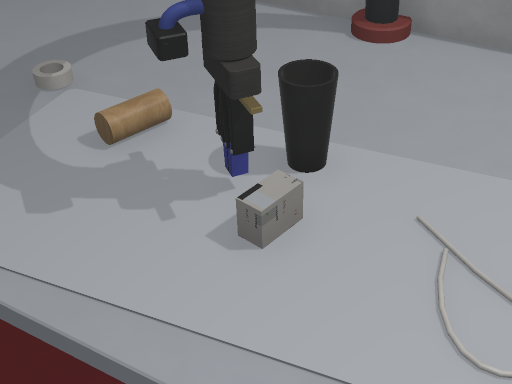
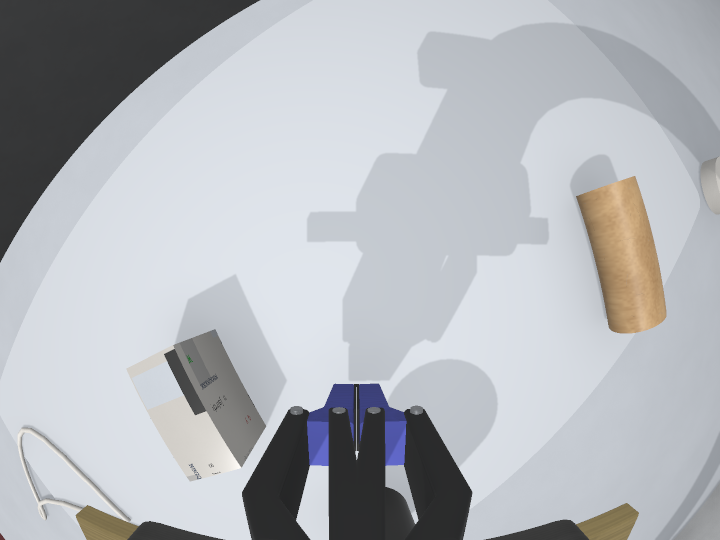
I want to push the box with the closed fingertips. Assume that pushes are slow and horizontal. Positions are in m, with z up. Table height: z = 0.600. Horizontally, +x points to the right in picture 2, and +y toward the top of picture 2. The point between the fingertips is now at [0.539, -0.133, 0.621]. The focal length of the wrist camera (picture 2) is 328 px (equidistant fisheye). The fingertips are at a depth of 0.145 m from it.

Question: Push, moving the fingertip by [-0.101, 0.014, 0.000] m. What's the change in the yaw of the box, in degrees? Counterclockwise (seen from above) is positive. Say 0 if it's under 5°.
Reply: 47

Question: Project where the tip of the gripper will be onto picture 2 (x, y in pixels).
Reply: [162, 363]

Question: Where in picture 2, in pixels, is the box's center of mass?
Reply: [200, 402]

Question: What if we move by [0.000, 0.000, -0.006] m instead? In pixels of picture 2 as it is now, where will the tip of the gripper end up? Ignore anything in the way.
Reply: [356, 397]

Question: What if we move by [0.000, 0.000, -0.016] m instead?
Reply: [357, 390]

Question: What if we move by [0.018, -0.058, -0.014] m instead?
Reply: [388, 481]
